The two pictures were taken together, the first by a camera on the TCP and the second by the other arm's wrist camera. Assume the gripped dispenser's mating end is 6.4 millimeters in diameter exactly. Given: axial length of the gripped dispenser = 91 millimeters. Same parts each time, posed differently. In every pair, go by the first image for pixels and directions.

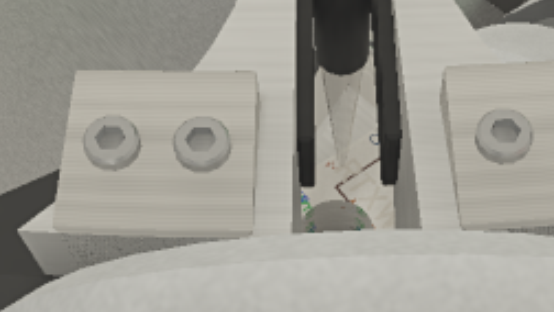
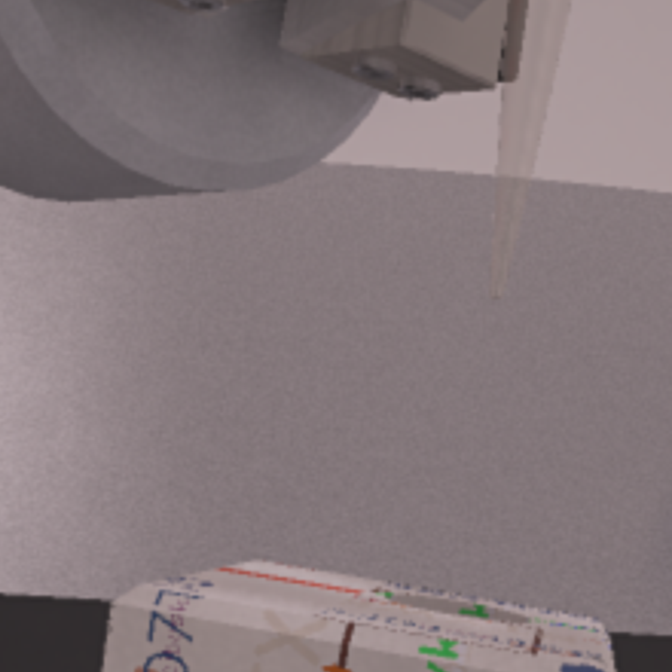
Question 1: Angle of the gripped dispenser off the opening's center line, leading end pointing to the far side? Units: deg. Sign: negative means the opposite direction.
0
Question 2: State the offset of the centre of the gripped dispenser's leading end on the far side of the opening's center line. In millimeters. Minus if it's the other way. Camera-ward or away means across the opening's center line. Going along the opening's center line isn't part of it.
-0.4
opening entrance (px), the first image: (336, 232)
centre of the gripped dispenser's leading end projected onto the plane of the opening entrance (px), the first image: (341, 234)

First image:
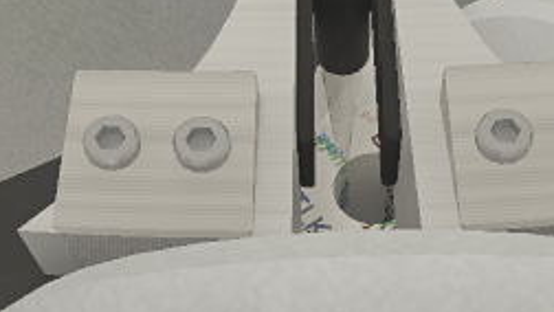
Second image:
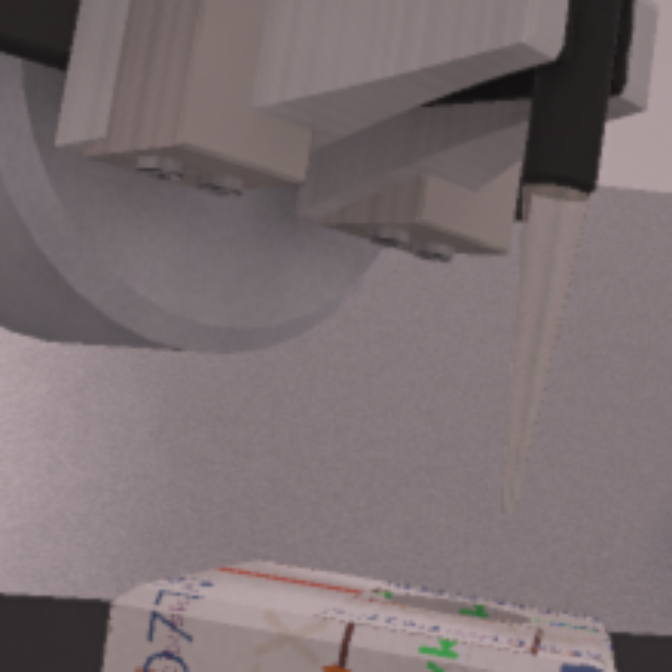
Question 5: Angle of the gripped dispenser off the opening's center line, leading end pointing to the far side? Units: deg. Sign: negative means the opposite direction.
0
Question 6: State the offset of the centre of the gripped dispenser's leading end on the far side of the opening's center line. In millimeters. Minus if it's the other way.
-0.4
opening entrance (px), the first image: (374, 188)
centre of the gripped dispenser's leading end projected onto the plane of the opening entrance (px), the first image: (343, 189)

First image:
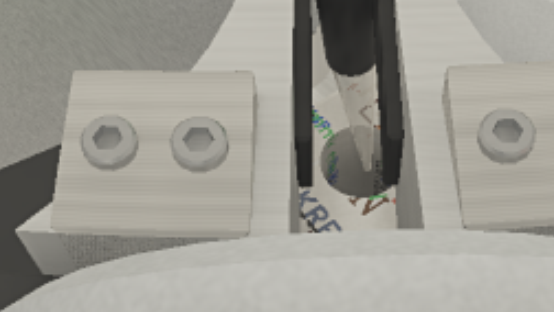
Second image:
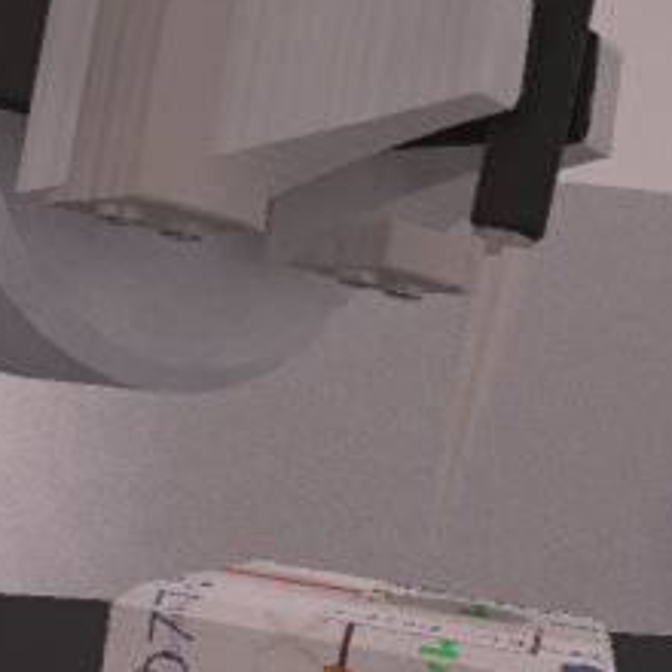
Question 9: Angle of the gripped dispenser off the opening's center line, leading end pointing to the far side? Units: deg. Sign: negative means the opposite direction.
-1
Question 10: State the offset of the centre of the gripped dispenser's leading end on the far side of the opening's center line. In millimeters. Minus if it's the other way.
-3.4
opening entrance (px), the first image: (361, 160)
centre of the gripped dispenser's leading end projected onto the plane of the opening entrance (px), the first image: (366, 179)

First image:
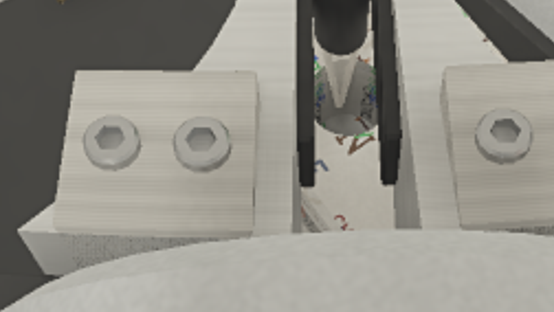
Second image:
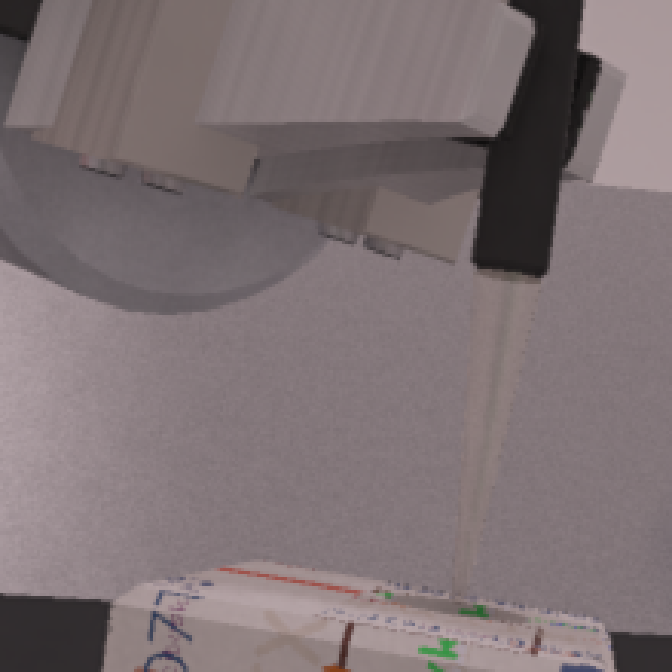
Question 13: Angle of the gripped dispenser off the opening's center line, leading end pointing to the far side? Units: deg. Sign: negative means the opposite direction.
0
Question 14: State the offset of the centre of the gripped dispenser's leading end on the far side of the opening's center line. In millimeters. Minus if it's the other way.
-1.5
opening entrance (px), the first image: (348, 97)
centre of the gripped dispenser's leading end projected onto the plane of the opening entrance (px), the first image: (339, 104)
